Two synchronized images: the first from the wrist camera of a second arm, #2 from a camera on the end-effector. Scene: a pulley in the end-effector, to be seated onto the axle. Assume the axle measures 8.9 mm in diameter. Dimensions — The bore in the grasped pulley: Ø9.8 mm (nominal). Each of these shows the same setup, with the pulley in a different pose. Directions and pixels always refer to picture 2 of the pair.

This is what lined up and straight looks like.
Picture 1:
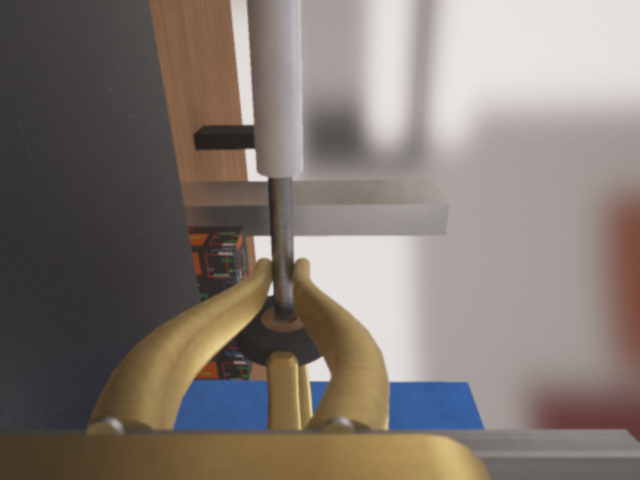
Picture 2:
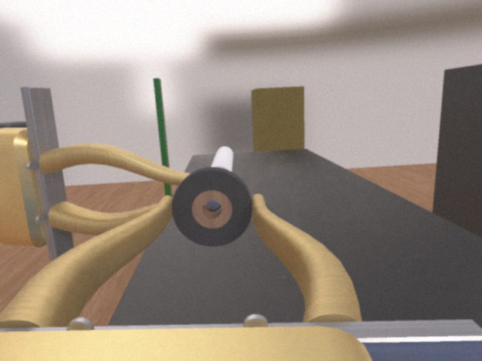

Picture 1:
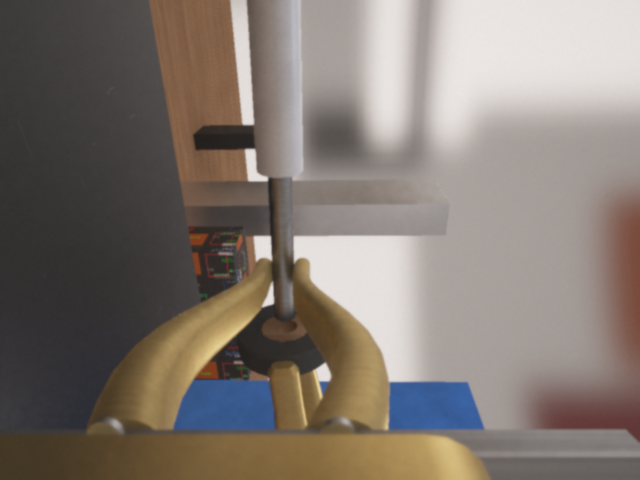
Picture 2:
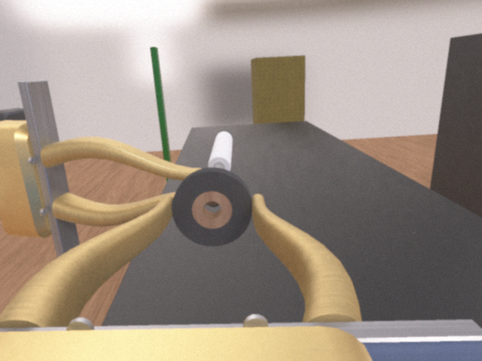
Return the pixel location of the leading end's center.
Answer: (213, 203)
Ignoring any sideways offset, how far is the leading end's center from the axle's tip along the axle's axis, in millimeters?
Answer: 5 mm
